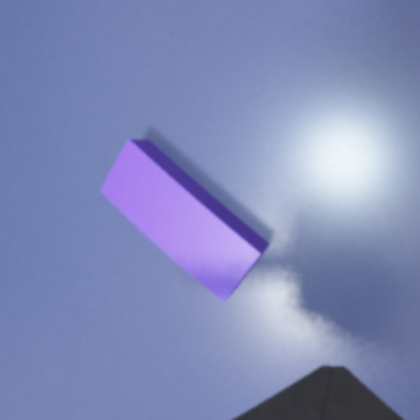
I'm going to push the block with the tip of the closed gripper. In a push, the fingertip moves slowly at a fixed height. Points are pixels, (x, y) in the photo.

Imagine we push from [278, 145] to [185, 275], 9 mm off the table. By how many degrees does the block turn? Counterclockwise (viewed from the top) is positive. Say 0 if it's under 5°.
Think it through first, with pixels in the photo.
In the photo, it goes mostly down.
The center of mass is at [181, 216].
The push's line passes right of the center of mass.
Pushing down, right of the center of mass, turns it clockwise.
Answer: -52
